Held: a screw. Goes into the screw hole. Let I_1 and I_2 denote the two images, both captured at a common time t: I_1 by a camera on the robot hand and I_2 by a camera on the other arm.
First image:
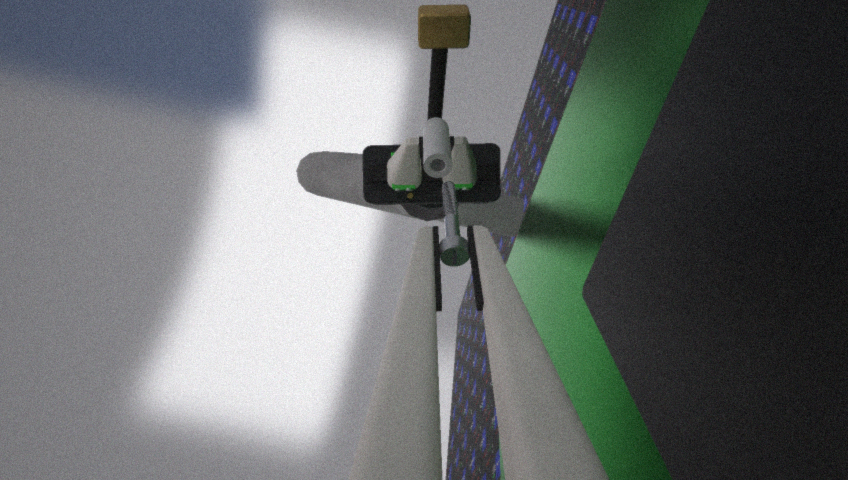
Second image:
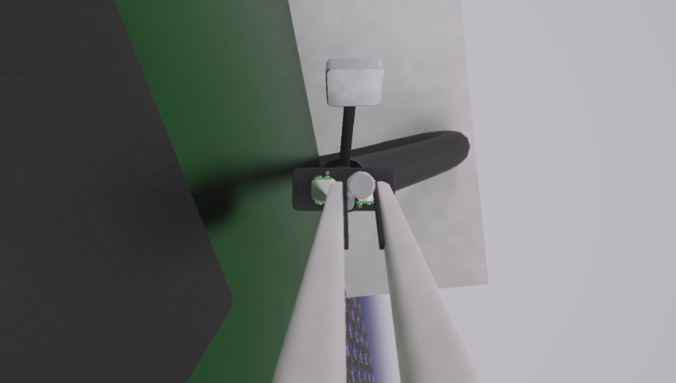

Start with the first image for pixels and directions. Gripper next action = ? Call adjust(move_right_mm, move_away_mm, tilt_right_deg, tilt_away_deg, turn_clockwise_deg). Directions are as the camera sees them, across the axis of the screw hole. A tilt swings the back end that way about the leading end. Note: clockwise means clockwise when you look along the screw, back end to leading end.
adjust(-3.9, -11.0, 0, 2, 0)
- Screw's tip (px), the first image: (448, 186)
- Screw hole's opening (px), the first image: (438, 166)
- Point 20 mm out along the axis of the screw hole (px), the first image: (439, 195)
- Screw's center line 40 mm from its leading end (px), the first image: (454, 249)
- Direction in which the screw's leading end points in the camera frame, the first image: [-0.01, -0.69, 0.72]
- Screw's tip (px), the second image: (348, 204)
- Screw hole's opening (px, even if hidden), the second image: (357, 185)
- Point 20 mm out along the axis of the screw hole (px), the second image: (355, 185)
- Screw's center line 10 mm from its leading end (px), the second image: (347, 203)
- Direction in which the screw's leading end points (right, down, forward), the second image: [0.00, 0.05, -1.00]
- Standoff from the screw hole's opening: 0 mm
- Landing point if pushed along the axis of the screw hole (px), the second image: (348, 204)
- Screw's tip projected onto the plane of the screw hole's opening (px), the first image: (448, 185)
